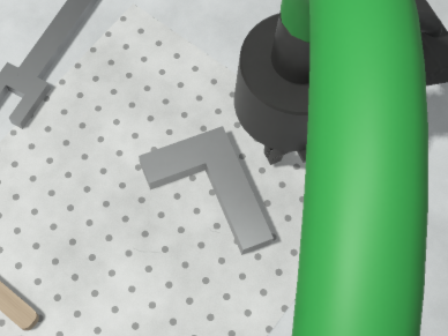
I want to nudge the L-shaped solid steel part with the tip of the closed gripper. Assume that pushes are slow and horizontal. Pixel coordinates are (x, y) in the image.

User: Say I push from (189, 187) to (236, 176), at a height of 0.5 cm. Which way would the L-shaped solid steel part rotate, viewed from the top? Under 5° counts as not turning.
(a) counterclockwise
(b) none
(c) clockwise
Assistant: b
